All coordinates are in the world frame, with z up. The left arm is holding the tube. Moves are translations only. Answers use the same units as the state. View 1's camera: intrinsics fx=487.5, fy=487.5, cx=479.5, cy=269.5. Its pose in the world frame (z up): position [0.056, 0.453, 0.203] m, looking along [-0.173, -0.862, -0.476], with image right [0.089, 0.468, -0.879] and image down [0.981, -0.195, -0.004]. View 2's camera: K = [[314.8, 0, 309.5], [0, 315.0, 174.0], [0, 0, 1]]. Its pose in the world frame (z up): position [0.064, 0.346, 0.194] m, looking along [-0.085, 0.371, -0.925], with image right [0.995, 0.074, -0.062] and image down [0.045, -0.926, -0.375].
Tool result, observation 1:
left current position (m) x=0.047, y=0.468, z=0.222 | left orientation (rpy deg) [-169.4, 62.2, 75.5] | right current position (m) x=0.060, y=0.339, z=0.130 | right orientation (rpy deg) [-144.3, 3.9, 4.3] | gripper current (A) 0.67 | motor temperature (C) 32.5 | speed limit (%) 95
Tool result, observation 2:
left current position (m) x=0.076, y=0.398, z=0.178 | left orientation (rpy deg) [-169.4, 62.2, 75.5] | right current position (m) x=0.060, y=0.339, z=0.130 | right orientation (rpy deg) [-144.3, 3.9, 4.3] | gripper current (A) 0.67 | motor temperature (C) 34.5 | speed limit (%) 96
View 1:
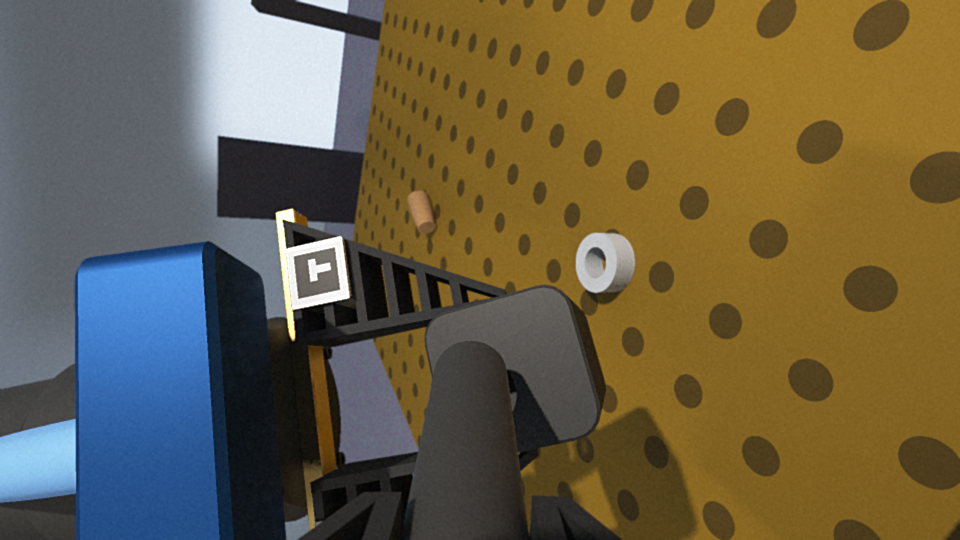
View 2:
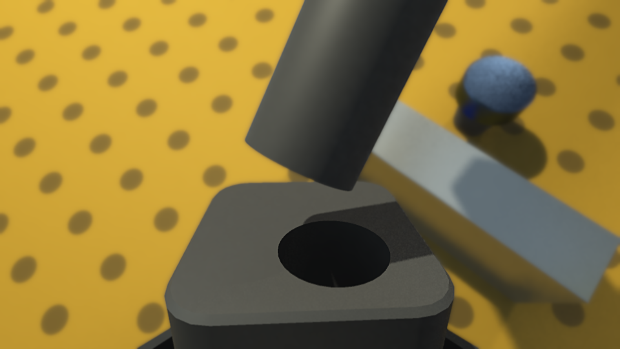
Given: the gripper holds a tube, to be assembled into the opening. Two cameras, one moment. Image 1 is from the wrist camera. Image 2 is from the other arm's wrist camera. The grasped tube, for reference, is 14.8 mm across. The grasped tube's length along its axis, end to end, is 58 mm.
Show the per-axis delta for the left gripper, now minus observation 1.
x=0.029, y=-0.070, z=-0.044

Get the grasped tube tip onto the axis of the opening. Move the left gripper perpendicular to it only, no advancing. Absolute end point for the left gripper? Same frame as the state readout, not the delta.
x=0.081, y=0.397, z=0.179
